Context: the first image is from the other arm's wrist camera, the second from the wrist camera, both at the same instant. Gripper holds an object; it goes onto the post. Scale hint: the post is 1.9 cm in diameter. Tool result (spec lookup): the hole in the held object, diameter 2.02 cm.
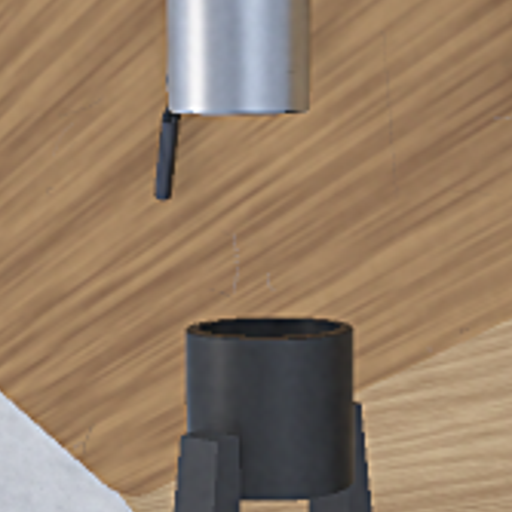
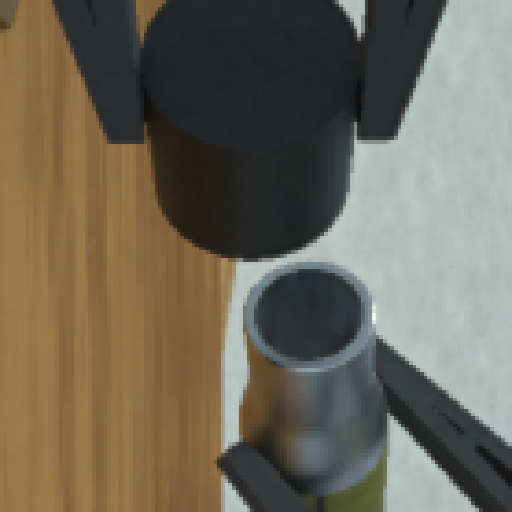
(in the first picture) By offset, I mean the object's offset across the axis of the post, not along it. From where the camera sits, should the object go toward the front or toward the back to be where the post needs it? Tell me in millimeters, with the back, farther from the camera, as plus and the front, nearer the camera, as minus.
-4.5 mm
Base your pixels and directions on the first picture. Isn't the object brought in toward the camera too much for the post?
No
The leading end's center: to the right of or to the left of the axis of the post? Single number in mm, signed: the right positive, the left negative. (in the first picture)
+4.2
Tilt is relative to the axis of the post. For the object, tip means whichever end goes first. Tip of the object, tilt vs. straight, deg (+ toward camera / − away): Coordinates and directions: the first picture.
-5.2°
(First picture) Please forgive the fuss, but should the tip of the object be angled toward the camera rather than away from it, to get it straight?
Yes
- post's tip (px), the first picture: (239, 112)
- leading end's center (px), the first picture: (269, 326)
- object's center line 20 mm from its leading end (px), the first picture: (270, 465)
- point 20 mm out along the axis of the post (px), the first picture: (239, 259)
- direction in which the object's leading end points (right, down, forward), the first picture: [-0.01, -1.00, -0.06]
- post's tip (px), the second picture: (308, 313)
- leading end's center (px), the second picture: (252, 178)
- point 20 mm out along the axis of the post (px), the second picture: (304, 226)
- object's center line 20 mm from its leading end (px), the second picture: (251, 67)
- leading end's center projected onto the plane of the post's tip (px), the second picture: (265, 317)
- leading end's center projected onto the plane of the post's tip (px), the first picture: (270, 111)
